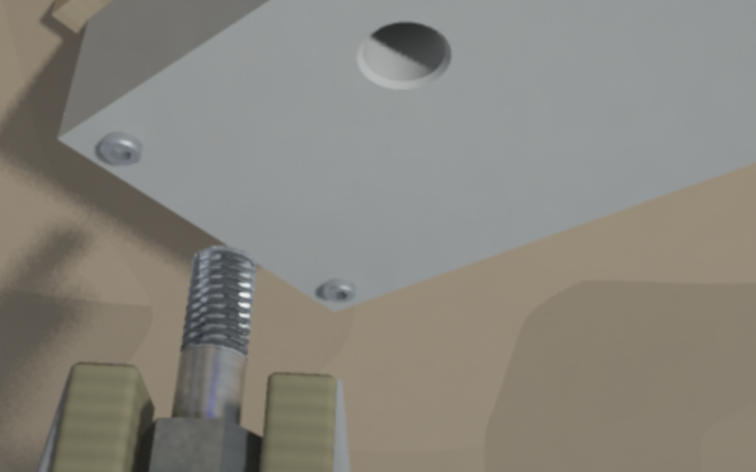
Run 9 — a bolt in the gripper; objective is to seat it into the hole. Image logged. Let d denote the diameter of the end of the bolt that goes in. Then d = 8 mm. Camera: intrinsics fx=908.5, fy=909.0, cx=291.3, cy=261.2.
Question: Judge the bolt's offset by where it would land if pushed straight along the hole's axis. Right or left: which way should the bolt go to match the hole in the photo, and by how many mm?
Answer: Right, 18.2 mm

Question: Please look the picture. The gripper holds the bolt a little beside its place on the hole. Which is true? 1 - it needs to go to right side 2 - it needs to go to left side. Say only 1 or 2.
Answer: 1

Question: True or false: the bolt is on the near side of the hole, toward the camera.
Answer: False

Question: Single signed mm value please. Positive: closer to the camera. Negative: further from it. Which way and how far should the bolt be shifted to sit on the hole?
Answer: 26.3
